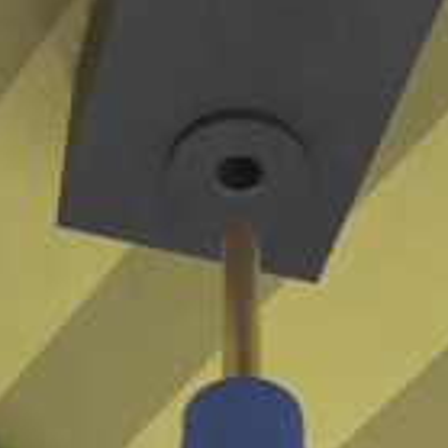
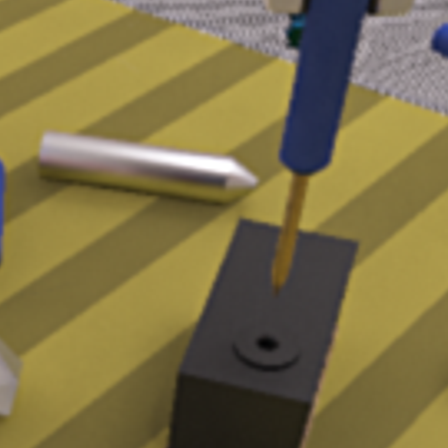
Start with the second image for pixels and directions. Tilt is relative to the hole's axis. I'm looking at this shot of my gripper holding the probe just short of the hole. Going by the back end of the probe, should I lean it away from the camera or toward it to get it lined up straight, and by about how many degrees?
Toward the camera, 6.8°

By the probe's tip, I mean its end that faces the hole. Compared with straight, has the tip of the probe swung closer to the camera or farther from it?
closer

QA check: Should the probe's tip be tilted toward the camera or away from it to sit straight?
The tip should be tilted 6.8° away from the camera.

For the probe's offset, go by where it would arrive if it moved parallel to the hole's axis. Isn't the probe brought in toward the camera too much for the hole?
No

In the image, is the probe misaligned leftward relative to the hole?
Yes

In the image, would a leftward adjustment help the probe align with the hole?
No
